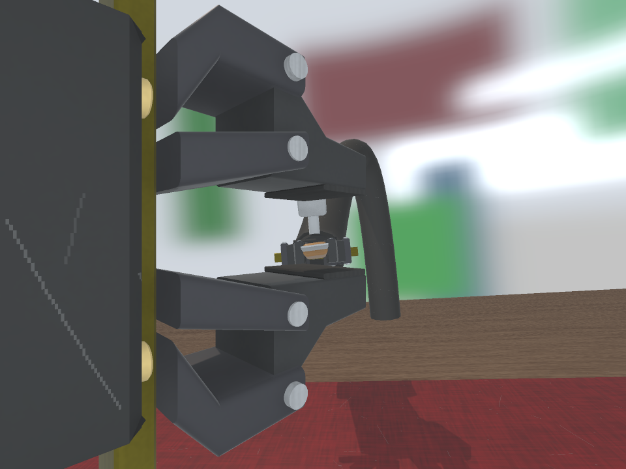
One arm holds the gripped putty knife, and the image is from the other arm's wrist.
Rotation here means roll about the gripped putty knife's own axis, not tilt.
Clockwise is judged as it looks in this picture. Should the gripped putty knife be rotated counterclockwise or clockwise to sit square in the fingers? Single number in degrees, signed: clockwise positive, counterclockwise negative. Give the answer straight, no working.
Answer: 3
